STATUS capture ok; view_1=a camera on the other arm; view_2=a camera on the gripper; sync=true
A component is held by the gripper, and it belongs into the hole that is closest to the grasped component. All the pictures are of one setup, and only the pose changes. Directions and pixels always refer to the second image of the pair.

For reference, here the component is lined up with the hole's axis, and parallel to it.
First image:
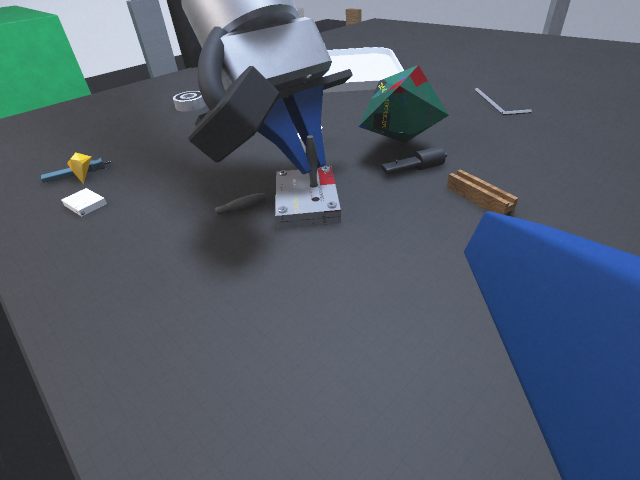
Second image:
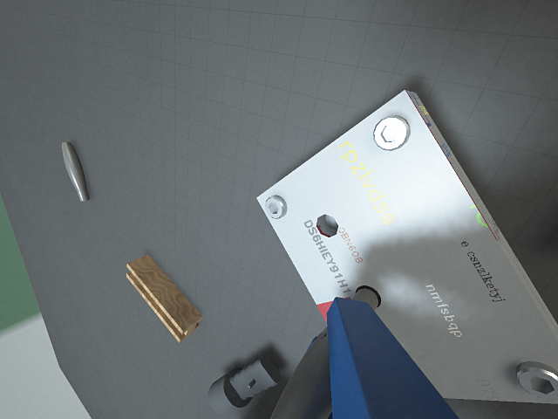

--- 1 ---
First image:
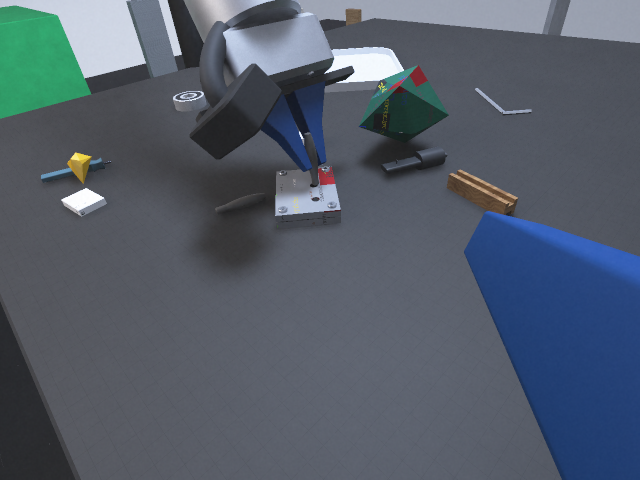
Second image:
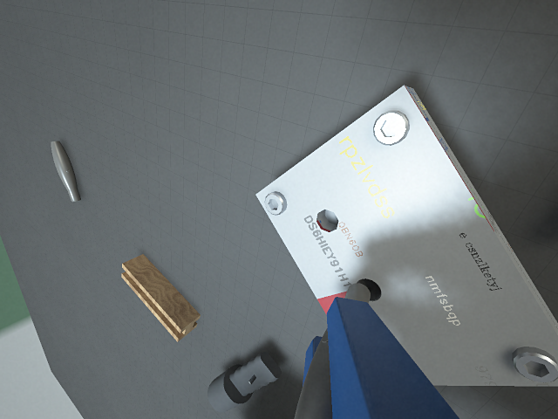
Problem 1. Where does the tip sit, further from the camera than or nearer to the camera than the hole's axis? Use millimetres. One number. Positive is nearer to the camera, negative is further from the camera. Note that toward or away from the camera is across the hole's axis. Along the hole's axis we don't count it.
-0.6
